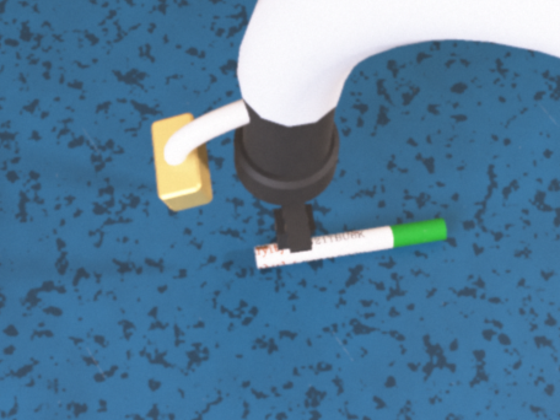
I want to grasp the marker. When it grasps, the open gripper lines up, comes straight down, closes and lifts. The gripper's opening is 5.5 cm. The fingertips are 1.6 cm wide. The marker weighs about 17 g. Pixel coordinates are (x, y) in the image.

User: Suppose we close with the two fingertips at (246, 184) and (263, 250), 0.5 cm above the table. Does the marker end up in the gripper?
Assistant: No.
